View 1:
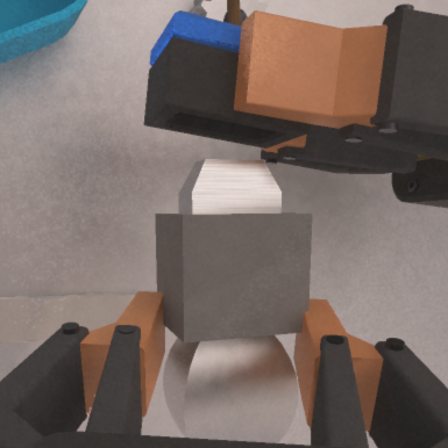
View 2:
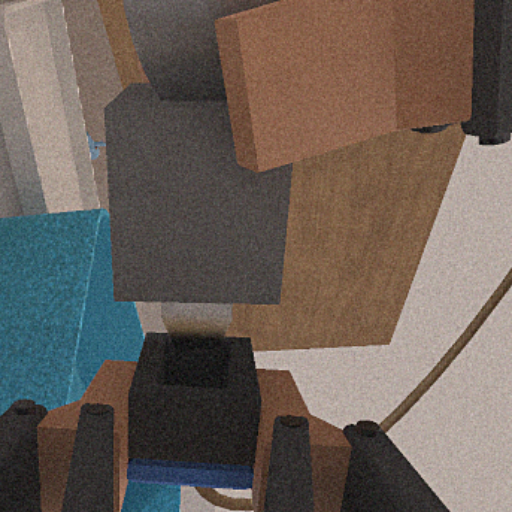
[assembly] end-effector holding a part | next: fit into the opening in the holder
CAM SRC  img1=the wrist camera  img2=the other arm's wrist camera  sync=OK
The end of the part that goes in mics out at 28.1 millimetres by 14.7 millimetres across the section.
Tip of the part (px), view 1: (229, 161)
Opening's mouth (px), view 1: (222, 129)
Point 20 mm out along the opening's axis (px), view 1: (214, 197)
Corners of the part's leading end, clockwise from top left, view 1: (195, 161), (205, 158), (263, 160), (250, 163)
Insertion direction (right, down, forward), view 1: [0.11, -0.99, -0.13]
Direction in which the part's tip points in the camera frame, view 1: [0.00, -0.98, -0.20]
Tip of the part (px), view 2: (197, 331)
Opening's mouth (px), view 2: (196, 361)
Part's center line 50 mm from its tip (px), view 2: (202, 99)
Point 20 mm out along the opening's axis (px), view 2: (201, 280)
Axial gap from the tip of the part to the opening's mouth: 8.6 mm
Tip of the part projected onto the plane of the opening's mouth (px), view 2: (195, 365)
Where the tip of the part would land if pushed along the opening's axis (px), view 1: (232, 131)
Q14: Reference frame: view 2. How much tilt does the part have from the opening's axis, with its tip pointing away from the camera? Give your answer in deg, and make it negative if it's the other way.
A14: 8
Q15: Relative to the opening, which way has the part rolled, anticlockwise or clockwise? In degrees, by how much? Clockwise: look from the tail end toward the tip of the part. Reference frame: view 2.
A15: 0°
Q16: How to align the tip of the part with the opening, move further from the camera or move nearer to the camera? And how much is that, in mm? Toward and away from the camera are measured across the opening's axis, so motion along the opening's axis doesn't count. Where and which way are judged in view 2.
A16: Further, 3.3 mm
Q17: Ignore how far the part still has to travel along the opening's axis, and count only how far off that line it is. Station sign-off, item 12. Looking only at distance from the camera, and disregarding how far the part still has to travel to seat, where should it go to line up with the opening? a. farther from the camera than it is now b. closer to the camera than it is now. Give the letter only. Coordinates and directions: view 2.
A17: a
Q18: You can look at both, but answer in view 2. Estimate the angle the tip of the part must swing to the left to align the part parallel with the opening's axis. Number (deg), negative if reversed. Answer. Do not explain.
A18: 2
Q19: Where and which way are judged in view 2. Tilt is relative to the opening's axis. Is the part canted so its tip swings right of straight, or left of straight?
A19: Right
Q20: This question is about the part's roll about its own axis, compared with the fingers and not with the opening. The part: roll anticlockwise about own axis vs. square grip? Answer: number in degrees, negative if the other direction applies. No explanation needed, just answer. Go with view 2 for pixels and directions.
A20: -22
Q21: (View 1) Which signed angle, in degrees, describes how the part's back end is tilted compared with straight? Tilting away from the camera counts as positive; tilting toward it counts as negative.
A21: +5°
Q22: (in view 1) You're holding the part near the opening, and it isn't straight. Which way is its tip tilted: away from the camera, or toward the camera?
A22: toward
